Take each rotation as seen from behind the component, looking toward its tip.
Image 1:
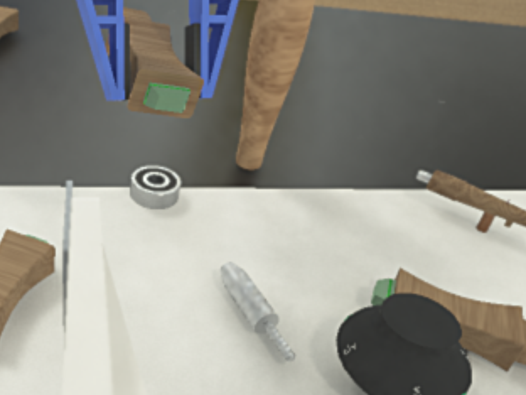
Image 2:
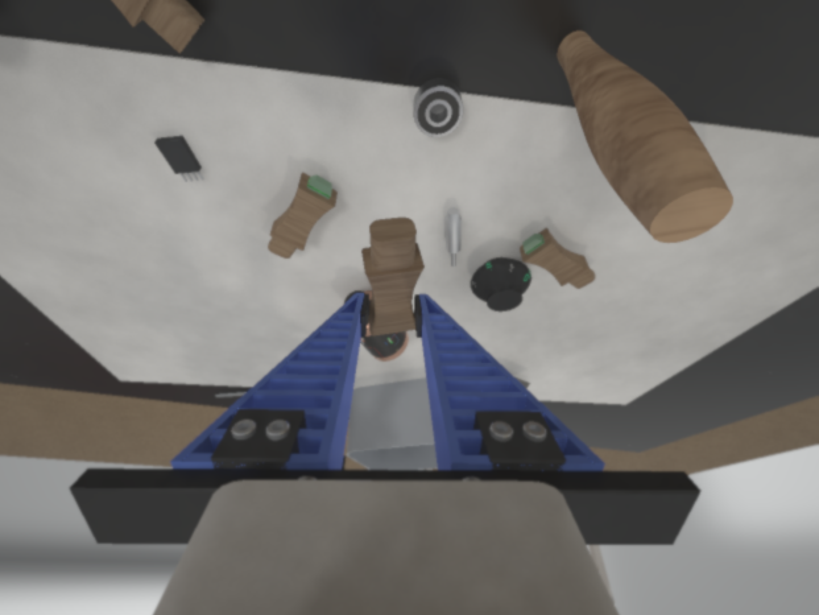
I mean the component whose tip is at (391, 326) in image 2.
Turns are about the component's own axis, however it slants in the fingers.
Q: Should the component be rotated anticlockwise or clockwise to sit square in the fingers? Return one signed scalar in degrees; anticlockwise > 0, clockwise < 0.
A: -10
